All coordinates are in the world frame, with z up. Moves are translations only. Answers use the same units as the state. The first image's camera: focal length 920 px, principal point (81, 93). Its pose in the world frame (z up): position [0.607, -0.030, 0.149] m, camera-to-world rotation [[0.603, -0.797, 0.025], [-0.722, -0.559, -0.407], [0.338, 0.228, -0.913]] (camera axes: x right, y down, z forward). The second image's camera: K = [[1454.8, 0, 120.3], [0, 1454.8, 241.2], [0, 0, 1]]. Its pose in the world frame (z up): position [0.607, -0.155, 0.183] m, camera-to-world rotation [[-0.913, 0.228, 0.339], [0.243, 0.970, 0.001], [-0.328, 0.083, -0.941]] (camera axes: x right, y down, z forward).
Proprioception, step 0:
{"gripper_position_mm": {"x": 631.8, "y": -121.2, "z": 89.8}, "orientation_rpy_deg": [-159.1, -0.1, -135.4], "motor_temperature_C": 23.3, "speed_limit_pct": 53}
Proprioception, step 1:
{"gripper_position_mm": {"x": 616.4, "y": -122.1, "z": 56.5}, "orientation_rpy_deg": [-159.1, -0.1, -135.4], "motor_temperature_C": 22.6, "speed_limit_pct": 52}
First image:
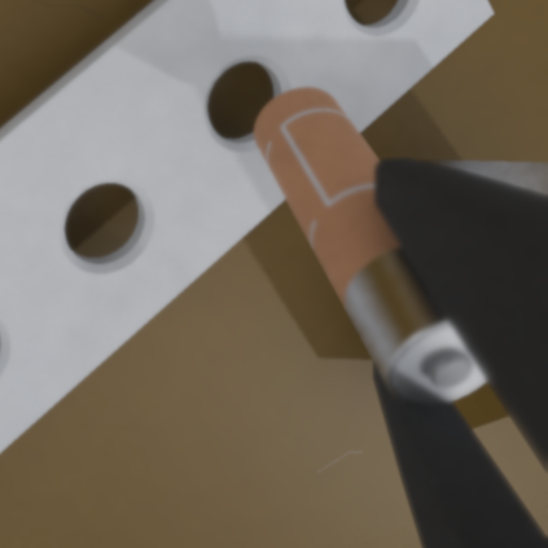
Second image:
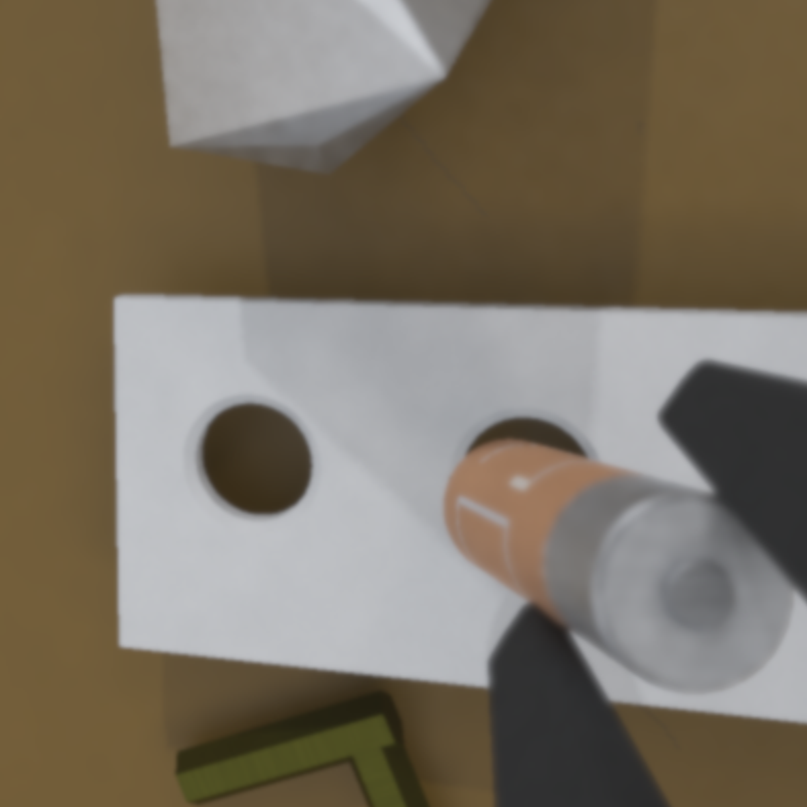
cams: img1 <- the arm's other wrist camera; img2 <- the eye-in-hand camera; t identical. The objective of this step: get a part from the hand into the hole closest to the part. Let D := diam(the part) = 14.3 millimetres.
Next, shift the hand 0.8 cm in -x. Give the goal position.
{"x": 608.4, "y": -122.1, "z": 56.5}
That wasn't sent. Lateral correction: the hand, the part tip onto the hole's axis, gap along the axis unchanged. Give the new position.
{"x": 615.8, "y": -121.4, "z": 56.5}
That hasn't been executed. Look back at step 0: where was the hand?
{"x": 631.8, "y": -121.2, "z": 89.8}
